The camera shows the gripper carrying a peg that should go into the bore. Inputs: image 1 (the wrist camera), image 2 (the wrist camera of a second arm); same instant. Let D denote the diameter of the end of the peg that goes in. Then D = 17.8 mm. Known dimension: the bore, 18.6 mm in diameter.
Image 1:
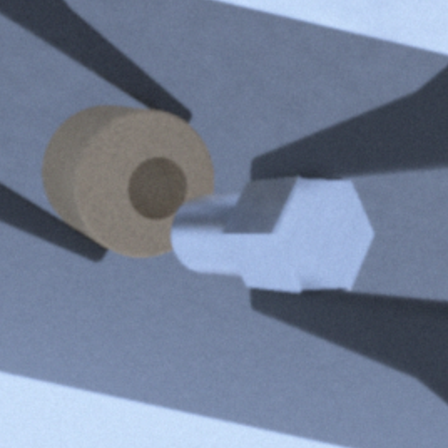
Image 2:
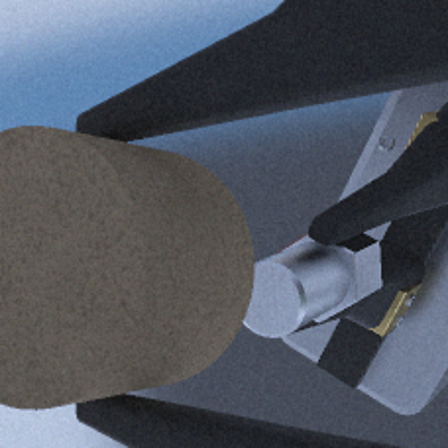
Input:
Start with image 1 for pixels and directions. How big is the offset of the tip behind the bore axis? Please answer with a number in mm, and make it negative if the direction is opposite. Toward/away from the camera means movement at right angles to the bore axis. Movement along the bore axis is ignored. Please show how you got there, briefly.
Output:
Image 1: tip at (203, 233), bore at (158, 188)
Image 2: tip at (266, 300), bore at (131, 264)
Let g be the gap along the axis, d the offset away from image 1's camera, and s the offset downward in image 1
s ≈ 6.7 mm
In image 1 it looks 13.3 mm out along the axis: 0.4 g + 0.92 d - 0.03 s = 13.3
In image 2 it looks 30.6 mm out along the axis: 0.52 g - 0.84 d - 0.17 s = 30.6
Solving: g = 49.8 mm, d = -7.0 mm
So: -7.0
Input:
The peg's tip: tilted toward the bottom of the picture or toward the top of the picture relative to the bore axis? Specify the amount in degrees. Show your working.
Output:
Tip at (203, 233)
30 mm back along its center line: (277, 234)
If it were straight, that would be at (268, 261)
The difference has a component of 28.6 px toward the top of the picture
At about 5.04 px/mm, that's 28.6 / 5.04 = 5.7 mm
Its rear end leans asin(5.7 / 30) = 11° that way, so its tip points toward the bottom of the picture
So: 11° down
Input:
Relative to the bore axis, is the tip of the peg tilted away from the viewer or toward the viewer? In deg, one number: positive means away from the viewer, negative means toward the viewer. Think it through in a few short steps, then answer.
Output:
If it were straight, the peg would be seen about 28° from end-on
It's seen about 29° from end-on
Its rear end leans 29 - 28 = 1° away from the viewer, so its tip points toward the viewer
So: -1
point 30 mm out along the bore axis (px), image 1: (202, 203)
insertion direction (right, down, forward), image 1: [-0.46, -0.15, 0.87]
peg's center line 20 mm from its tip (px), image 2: (302, 283)
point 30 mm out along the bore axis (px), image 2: (205, 264)
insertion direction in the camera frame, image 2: [-0.60, 0.01, -0.80]
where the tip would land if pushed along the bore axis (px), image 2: (156, 308)
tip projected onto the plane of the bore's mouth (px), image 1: (129, 202)
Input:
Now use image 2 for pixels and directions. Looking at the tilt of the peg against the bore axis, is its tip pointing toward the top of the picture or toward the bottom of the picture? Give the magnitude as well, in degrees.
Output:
11° down
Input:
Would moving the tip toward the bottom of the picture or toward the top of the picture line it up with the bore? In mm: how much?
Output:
8.2 mm up
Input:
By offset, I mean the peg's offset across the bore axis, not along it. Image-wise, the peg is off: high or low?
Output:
Low
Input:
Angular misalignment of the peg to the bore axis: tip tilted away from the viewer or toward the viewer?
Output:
away
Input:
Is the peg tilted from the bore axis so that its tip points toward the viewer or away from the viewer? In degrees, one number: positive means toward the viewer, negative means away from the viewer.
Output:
-3
